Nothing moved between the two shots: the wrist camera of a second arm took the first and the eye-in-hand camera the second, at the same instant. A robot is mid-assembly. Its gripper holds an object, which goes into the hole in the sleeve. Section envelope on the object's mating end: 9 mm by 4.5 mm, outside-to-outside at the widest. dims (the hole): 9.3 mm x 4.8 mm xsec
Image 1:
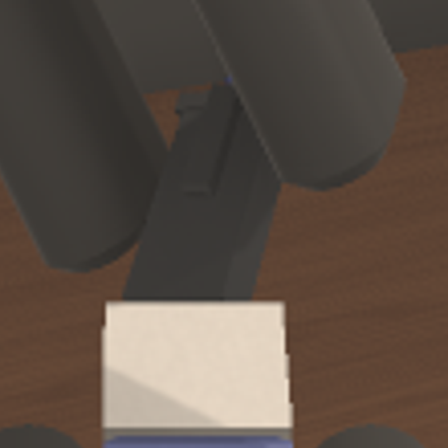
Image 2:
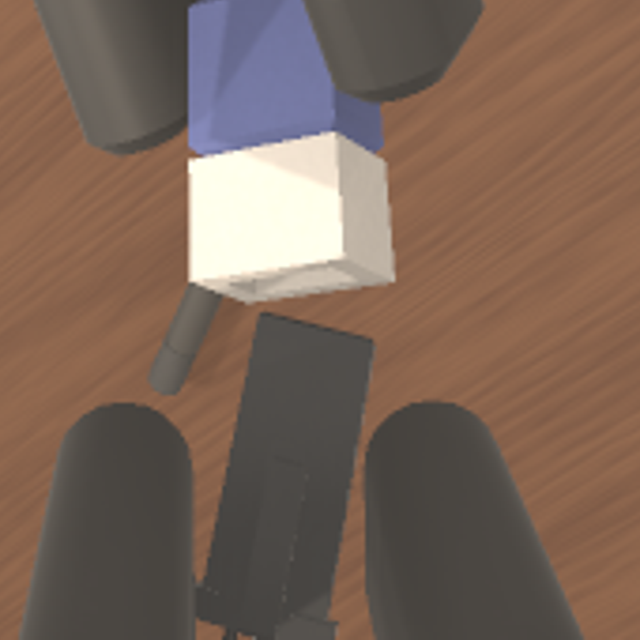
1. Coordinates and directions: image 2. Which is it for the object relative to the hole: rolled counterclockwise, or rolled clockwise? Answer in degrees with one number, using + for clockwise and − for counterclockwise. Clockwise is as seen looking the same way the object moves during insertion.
+25
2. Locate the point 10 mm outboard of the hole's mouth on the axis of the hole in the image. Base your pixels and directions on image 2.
[299, 421]
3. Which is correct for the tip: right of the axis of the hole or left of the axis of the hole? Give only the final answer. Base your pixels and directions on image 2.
Right
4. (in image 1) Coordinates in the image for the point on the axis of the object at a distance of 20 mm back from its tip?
[239, 119]
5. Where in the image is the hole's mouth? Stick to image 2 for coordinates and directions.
[292, 281]
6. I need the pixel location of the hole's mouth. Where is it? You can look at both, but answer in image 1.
[192, 335]
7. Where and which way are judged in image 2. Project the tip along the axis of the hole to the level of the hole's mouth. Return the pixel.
[316, 287]
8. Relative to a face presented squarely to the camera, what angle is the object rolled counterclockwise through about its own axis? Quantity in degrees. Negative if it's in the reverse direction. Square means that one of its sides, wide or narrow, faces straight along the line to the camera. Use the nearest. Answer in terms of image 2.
+4
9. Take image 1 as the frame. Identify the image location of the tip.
[180, 317]
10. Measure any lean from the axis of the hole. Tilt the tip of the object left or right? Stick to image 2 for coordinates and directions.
Left
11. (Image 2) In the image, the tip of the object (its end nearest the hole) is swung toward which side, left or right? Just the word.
right
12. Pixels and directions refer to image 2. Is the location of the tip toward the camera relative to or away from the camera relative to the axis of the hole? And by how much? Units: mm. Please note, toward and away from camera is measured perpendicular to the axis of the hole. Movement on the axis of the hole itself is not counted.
Away, 2 mm
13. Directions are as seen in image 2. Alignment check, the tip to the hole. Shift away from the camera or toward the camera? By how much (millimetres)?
Toward, 2 mm
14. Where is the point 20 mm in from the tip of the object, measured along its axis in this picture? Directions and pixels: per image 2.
[263, 613]
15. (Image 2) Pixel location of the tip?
[318, 326]
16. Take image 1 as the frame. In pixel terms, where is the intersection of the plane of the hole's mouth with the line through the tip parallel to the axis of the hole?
[181, 352]
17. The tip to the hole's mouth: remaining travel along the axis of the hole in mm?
3 mm
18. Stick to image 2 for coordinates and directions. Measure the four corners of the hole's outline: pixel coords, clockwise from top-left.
[225, 283], [331, 267], [360, 280], [256, 295]
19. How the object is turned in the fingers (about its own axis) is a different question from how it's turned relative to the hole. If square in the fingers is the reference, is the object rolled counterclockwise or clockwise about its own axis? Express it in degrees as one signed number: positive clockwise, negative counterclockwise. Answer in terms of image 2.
-7
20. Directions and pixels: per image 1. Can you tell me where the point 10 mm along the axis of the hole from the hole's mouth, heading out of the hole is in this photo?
[188, 222]
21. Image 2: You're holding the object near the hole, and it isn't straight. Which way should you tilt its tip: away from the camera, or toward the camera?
away
